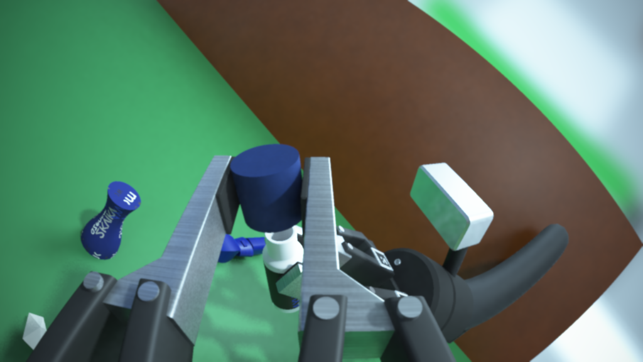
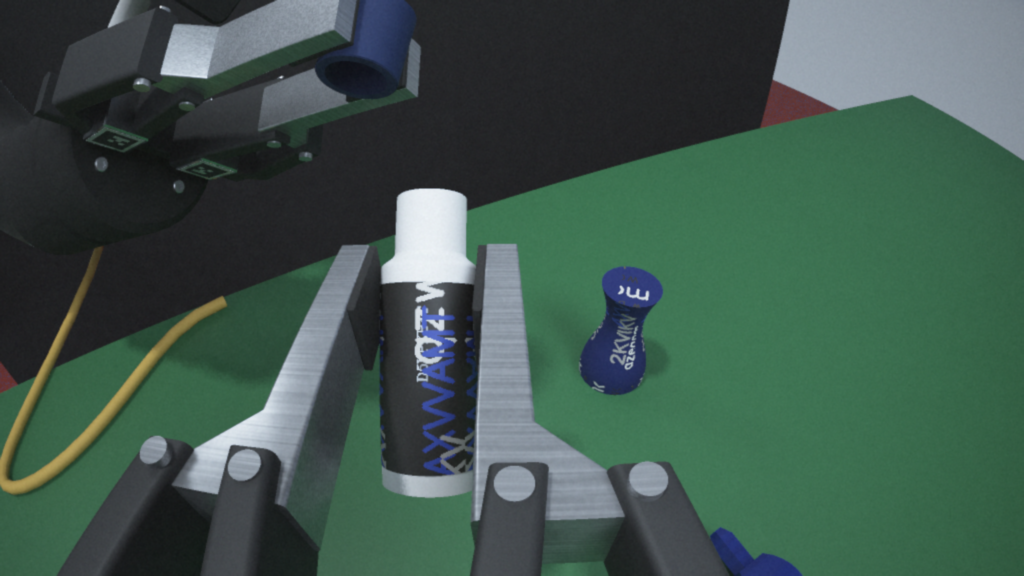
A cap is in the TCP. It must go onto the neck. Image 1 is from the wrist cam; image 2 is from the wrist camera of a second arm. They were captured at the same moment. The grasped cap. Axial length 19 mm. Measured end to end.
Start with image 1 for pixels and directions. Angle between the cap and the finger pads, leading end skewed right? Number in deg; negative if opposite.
6
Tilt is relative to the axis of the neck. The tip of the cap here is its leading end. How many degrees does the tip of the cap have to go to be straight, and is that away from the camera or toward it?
8°, away from the camera
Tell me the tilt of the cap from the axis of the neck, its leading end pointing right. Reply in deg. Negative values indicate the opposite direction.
4
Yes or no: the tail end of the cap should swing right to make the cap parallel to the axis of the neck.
yes
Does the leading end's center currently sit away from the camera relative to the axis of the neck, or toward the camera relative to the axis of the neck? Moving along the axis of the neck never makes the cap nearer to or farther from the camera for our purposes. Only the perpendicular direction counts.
toward
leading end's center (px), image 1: [275, 213]
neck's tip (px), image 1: [280, 231]
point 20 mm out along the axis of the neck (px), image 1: [276, 196]
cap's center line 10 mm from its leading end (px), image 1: [269, 186]
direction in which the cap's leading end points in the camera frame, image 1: [0.09, 0.85, 0.52]
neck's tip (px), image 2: [432, 198]
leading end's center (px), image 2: [355, 78]
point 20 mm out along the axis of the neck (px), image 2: [436, 107]
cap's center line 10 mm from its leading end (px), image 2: [366, 44]
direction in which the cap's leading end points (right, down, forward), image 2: [-0.15, 0.98, -0.15]
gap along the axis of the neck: 30.7 mm
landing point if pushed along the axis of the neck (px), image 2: [343, 205]
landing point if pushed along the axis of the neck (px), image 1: [282, 269]
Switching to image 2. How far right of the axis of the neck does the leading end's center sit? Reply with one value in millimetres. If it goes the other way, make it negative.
-18.4
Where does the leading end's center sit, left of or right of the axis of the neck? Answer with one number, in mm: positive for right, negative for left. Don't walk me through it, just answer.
-18.4
